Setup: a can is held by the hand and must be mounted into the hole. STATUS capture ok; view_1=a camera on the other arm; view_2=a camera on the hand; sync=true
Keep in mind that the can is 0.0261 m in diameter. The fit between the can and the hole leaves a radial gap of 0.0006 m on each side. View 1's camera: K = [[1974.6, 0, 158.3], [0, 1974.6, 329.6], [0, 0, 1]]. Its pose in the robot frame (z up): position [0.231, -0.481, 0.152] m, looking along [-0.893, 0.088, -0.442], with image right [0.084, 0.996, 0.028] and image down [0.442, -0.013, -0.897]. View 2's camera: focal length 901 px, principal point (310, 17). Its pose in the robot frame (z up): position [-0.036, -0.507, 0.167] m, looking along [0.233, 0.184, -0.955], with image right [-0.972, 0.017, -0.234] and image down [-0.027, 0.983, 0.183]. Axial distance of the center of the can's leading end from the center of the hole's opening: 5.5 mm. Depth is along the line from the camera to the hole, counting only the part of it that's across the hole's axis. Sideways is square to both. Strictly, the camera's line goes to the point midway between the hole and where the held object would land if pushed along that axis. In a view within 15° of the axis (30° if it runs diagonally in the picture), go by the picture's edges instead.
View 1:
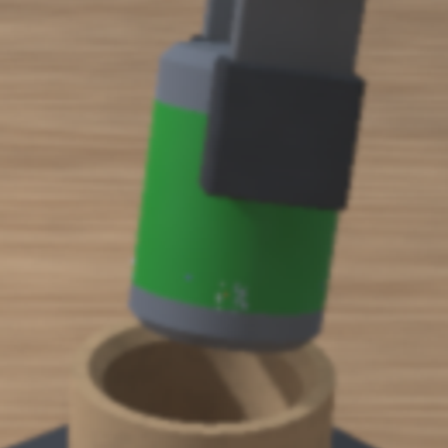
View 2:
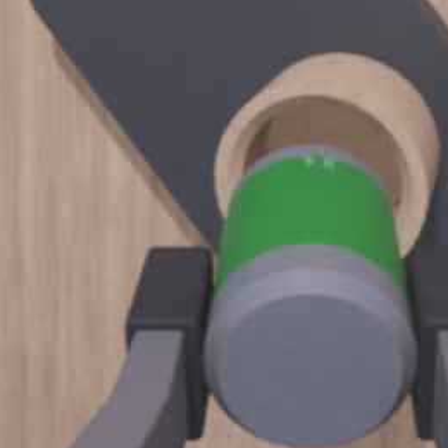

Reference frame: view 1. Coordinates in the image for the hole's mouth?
(203, 368)
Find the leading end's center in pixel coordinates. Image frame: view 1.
(222, 332)
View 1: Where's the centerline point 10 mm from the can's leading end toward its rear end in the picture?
(232, 259)
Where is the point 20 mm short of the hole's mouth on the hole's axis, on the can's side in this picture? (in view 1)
(208, 232)
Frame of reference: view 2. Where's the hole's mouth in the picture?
(318, 186)
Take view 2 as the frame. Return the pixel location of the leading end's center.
(310, 213)
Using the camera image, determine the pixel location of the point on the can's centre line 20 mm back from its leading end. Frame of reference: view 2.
(310, 287)
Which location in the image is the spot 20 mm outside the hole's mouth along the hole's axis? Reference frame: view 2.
(286, 237)
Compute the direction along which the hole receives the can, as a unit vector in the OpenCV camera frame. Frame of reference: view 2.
[0.23, -0.18, 0.95]
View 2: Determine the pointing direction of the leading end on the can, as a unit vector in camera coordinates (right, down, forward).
[0.00, -0.30, 0.95]
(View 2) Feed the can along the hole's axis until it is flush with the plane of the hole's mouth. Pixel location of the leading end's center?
(317, 200)
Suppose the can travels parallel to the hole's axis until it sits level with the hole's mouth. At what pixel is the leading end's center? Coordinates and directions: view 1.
(221, 368)
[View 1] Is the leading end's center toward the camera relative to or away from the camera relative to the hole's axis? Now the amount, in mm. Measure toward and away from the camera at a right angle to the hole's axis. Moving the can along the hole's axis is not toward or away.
0 mm
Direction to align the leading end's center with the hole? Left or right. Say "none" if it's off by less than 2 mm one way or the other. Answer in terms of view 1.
Left
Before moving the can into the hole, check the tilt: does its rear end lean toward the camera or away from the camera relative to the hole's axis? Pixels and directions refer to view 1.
Away
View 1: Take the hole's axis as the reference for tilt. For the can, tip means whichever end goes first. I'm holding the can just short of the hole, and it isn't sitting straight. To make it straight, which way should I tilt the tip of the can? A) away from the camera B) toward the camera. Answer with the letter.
A
